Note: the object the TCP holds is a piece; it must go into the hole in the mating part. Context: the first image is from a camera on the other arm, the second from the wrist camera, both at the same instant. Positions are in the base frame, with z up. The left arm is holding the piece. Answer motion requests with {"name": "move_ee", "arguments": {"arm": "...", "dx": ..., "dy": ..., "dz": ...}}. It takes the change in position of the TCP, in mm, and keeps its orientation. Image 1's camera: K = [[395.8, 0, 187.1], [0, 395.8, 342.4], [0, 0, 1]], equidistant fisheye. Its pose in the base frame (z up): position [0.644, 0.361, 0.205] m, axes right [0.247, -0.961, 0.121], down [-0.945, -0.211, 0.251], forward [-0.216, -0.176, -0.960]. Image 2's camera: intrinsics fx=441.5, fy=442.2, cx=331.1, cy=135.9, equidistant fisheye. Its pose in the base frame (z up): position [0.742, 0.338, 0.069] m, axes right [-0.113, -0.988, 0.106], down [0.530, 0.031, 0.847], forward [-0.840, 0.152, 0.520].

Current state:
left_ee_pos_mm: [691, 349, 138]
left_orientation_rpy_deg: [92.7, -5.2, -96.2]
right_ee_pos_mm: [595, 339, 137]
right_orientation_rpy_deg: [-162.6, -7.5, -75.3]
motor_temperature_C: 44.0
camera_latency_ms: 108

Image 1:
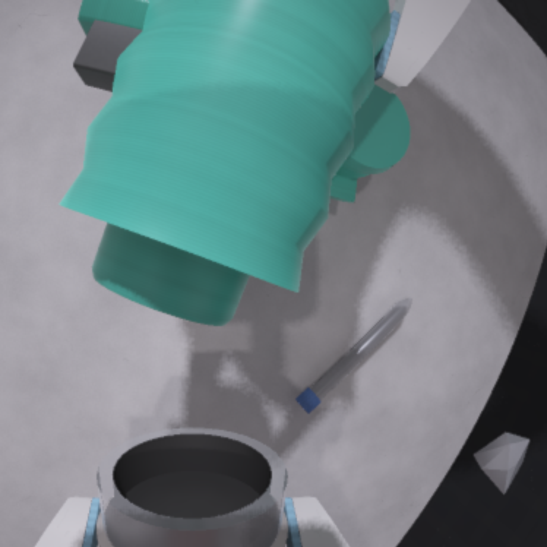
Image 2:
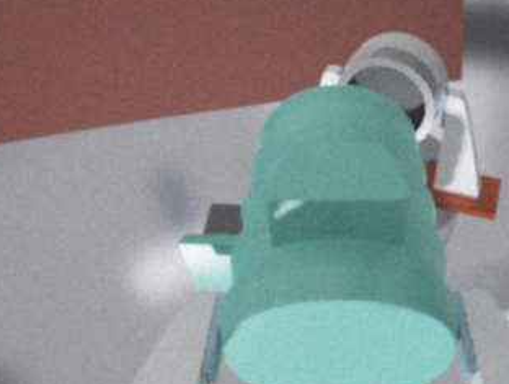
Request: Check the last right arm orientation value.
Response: [-162.6, -7.5, -75.3]
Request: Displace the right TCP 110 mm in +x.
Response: {"name": "move_ee", "arguments": {"arm": "right", "dx": 110, "dy": 0, "dz": 0}}
